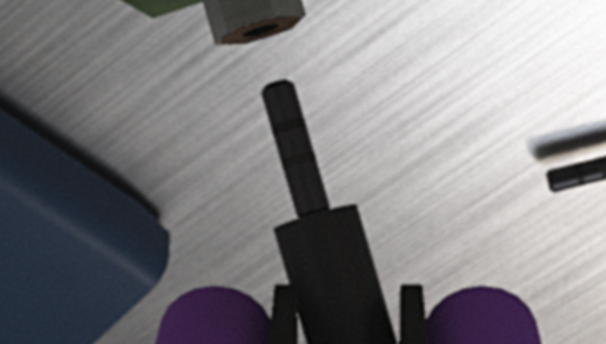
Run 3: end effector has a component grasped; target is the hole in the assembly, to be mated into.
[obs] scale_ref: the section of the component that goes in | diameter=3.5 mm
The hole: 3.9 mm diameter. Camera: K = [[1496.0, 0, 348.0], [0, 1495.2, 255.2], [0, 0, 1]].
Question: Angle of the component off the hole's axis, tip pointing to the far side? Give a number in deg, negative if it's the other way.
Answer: 0
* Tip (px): (276, 83)
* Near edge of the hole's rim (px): (259, 26)
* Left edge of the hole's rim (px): (242, 35)
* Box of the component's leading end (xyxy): [264, 79, 287, 87]
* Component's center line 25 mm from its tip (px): (346, 322)
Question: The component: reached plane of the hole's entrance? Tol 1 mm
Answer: No
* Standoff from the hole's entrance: 5.6 mm
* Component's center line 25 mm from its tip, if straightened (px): (345, 322)
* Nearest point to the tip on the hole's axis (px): (275, 83)
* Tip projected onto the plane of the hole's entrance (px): (260, 30)
